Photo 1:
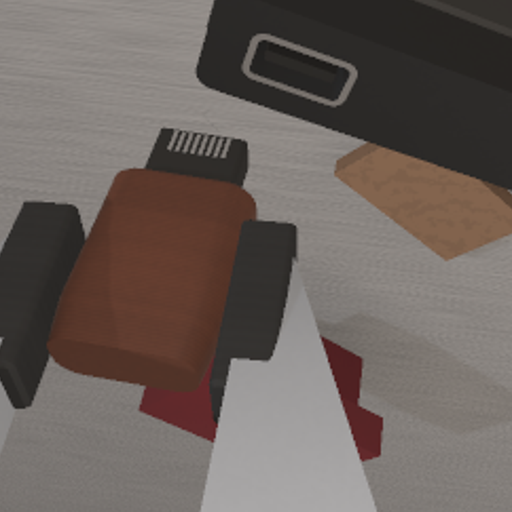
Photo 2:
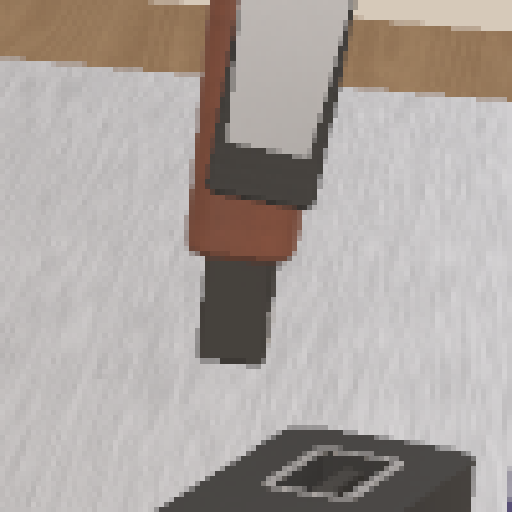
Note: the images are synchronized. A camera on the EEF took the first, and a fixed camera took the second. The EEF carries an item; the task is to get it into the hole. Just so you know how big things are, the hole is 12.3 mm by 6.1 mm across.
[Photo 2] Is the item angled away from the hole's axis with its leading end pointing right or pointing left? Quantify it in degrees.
Left, 1°
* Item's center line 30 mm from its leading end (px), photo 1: x=134, y=336
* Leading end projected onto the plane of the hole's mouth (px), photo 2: x=228, y=426
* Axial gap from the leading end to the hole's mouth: 6.5 mm
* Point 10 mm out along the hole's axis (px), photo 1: x=287, y=126
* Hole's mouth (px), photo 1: x=299, y=71
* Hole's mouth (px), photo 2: x=334, y=473
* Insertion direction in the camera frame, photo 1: [0.12, -0.80, 0.58]
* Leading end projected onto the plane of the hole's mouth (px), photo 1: x=215, y=113

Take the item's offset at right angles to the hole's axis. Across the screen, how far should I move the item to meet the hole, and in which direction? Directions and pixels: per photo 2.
8.9 mm to the right
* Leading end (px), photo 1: x=205, y=147
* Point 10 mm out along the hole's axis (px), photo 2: x=344, y=353
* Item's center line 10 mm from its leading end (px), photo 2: x=244, y=229
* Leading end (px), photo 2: x=233, y=349

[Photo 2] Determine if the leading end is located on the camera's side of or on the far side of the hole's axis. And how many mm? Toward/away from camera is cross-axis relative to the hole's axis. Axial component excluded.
Far side, 12.0 mm

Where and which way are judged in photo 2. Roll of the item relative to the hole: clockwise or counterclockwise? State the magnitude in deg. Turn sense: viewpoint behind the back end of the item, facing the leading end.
Counterclockwise, 17°
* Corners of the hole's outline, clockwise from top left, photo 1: x=260, y=37, x=352, y=70, x=336, y=102, x=247, y=71
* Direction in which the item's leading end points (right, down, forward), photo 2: [-0.11, 0.98, 0.16]

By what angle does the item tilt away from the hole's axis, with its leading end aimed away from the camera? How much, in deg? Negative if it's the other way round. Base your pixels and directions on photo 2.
-3

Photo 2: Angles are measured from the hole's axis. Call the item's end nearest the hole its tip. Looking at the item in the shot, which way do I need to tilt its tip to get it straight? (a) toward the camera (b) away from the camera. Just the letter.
b
